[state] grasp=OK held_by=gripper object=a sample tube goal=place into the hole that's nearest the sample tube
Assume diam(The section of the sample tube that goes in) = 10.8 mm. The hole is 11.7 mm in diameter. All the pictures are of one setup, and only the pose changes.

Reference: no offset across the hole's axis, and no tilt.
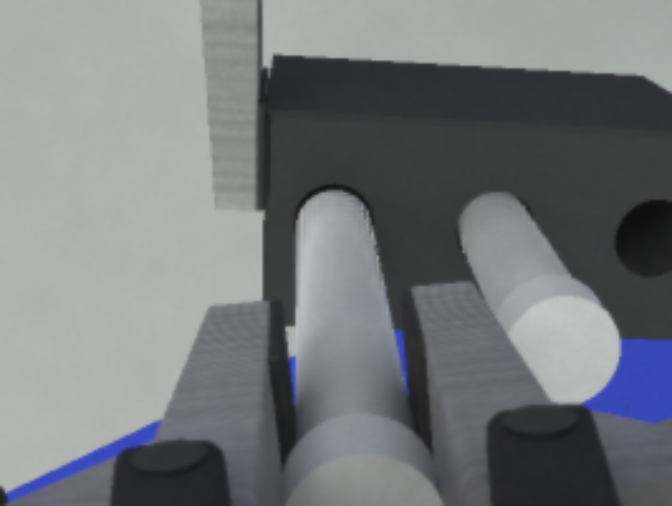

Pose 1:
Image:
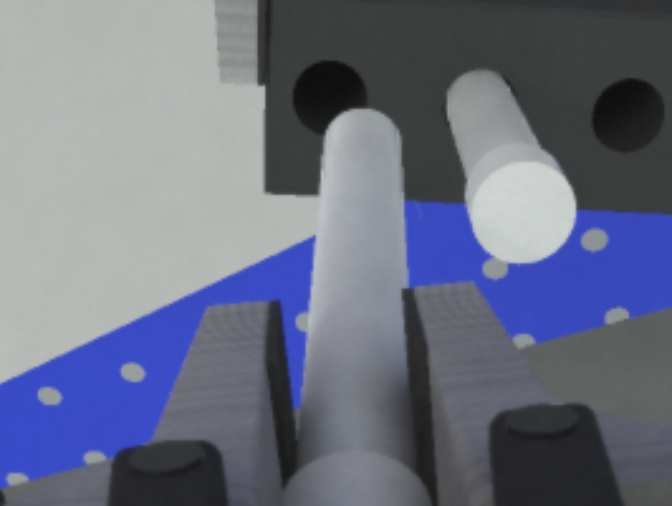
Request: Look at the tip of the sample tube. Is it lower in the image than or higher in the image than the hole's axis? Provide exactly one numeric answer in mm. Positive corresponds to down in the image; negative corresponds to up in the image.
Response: 0.2
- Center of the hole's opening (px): [330, 98]

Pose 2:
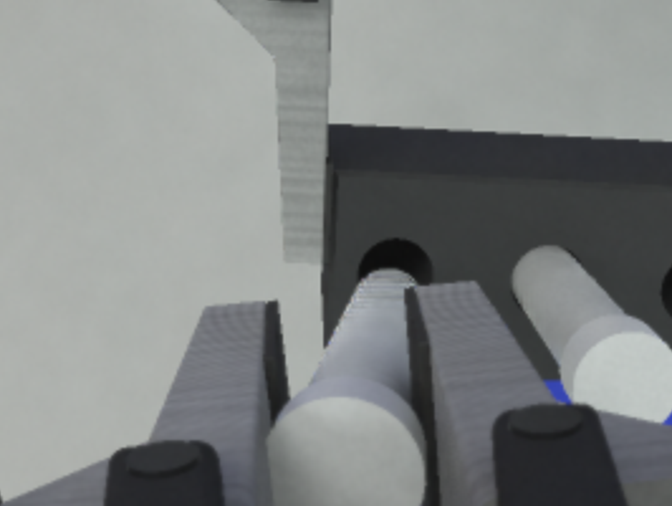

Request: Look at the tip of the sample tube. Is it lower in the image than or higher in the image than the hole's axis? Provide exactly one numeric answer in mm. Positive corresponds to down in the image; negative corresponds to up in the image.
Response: 2.3
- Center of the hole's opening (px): [395, 276]

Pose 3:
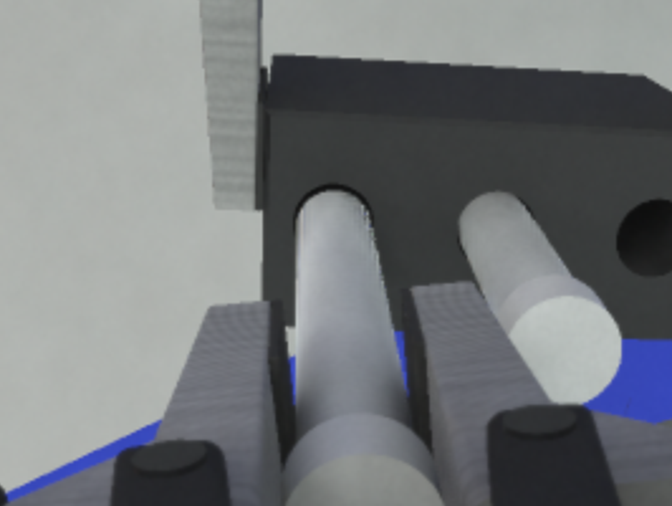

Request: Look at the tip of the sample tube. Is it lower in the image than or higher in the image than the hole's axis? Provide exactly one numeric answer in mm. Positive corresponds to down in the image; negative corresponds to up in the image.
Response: 0.3
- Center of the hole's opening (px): [333, 224]
